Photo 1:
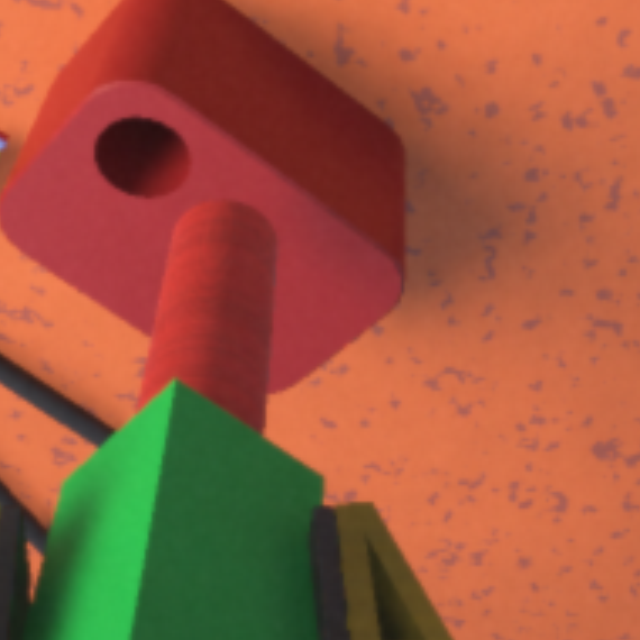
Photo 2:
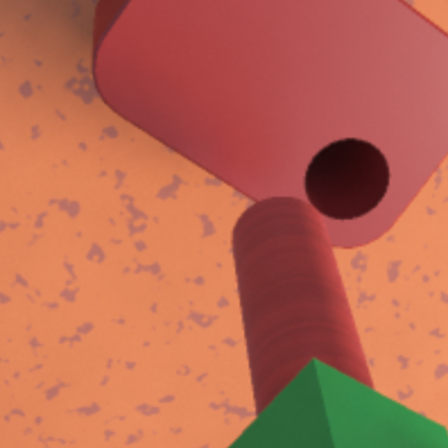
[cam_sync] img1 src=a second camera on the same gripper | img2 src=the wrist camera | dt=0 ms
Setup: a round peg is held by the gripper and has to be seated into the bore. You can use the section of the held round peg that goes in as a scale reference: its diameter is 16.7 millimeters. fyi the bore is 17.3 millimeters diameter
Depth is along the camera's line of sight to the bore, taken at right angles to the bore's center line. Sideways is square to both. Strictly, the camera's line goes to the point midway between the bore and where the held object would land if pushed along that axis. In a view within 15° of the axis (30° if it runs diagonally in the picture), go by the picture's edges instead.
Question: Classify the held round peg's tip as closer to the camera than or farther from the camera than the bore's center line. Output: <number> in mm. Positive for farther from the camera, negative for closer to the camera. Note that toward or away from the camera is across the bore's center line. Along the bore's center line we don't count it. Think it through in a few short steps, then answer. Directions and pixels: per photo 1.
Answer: Photo 1: tip at x=225, y=238, bore at x=142, y=158
Photo 2: tip at x=277, y=232, bore at x=347, y=179
Let g be the gap along the axis, d the offset away from photo 1's camera, and s the offset to the right in photo 1
s ≈ 16.8 mm
In photo 1 it looks 8.2 mm out along the axis: 0.6 g + 0.8 d - 0.05 s = 8.2
In photo 2 it looks 1.4 mm out along the axis: 0.43 g - 0.68 d - 0.6 s = 1.4
Solving: g = 20.4 mm, d = -4.0 mm
=> -4.0
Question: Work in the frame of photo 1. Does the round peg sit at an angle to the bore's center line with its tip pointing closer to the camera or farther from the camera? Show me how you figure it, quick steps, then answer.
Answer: If it were straight, the round peg would be seen about 39° from end-on
It's seen about 32° from end-on
Its tail end leans 39 - 32 = 7° closer to the camera, so its tip points farther from the camera
=> farther
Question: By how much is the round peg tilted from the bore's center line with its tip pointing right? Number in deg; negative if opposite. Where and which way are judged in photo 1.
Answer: -1
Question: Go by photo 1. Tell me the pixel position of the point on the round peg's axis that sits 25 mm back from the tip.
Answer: x=212, y=331
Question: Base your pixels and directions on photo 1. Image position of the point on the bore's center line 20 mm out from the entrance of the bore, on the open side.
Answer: x=119, y=229
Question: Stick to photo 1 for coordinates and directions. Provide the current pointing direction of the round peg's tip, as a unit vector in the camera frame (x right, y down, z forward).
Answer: [0.11, -0.43, 0.90]
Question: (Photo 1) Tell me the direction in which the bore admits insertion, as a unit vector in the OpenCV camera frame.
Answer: [0.16, -0.53, 0.83]
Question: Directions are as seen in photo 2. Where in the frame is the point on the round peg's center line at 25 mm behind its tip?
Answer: x=296, y=315
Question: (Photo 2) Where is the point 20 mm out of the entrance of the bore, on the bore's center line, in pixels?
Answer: x=372, y=219
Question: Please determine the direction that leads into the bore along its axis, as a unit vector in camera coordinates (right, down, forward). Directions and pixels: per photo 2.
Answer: [-0.17, -0.26, 0.95]
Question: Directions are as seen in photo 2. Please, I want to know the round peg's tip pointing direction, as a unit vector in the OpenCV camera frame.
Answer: [-0.12, -0.38, 0.92]
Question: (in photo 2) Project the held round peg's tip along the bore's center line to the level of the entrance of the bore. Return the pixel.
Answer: x=260, y=188
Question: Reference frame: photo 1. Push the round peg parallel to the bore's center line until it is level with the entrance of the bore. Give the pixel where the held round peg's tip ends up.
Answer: x=240, y=164
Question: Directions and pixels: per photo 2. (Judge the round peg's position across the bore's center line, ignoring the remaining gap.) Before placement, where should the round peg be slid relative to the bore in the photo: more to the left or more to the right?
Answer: It should be slid more to the right.
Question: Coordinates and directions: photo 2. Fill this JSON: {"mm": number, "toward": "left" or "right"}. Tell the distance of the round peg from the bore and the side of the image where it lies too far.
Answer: {"mm": 15.9, "toward": "left"}
